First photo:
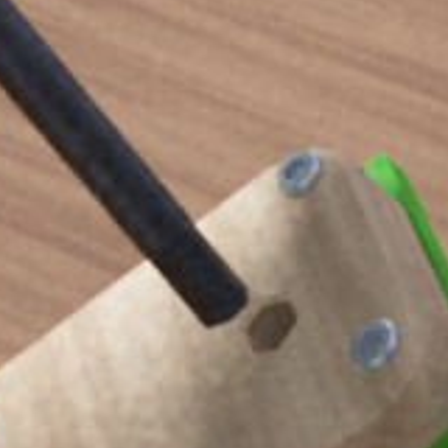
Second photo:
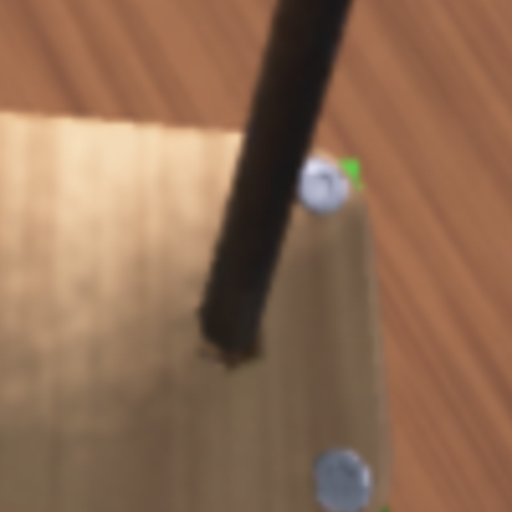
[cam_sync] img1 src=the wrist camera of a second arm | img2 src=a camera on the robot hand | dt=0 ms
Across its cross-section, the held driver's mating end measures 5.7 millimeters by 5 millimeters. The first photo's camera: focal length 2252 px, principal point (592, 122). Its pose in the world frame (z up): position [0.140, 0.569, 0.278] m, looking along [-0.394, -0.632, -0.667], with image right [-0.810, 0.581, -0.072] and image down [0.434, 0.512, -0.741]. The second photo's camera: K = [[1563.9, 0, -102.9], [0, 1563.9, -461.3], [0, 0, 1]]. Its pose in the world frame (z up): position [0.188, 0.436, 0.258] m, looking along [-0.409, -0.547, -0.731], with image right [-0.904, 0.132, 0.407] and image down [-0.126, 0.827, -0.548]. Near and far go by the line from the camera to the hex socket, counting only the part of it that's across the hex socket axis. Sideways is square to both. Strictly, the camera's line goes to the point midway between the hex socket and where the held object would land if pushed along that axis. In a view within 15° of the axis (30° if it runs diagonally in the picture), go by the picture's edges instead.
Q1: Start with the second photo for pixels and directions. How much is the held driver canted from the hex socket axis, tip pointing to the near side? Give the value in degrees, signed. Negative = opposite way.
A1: 19

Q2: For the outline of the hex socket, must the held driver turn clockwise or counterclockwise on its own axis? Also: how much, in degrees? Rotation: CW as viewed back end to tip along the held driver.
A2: 0°

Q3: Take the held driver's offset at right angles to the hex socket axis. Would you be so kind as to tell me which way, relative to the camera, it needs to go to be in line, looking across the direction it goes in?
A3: Away from the camera

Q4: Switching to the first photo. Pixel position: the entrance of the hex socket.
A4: (267, 323)

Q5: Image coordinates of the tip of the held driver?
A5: (228, 310)

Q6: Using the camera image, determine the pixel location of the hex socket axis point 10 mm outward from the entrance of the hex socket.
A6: (206, 273)

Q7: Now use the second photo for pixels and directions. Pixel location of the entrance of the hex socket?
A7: (230, 333)

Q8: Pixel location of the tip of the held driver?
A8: (226, 328)

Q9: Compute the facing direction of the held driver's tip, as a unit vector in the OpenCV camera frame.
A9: [-0.05, 0.86, 0.51]

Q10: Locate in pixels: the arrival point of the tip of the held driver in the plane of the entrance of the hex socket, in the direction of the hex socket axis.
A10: (219, 342)

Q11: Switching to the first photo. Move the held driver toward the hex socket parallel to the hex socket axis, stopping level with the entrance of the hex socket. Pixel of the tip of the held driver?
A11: (261, 336)

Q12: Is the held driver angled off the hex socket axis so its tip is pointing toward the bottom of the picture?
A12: Yes

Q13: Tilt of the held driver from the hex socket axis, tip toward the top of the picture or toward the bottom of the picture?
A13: Down
